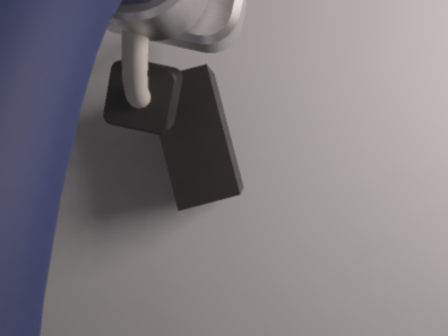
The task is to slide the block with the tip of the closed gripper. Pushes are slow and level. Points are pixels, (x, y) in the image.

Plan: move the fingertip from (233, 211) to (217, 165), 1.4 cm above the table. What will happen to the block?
It slides along with almost no turn.
